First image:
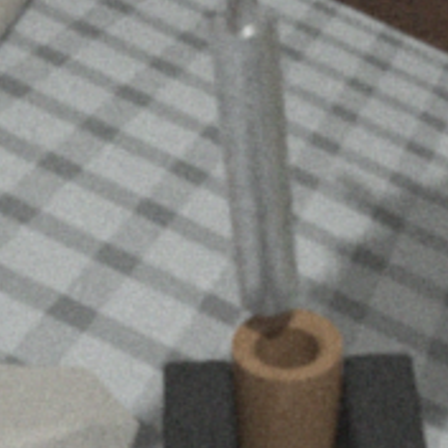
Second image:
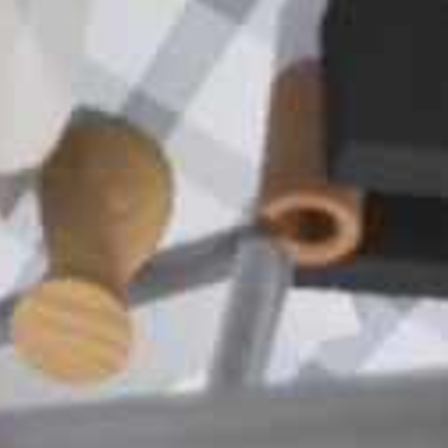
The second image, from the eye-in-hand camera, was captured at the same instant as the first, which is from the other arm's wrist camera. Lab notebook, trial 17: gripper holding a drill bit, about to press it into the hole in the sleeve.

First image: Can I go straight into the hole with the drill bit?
Not yet. Swing the drill bit's back end 5° right and 6° towards the camera, pivoting on its leading end. Move the drill bit 1.8 mm right and 3.6 mm towards the camera. Then guide it straight in.
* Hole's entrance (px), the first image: (286, 343)
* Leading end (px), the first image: (269, 303)
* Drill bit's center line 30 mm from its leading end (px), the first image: (243, 28)
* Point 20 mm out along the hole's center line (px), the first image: (288, 181)
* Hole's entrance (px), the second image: (305, 230)
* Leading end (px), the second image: (268, 251)
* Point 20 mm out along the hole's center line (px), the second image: (289, 388)
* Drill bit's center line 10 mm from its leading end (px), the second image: (248, 330)
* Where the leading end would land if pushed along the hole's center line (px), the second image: (270, 233)
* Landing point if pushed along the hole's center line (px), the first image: (269, 321)
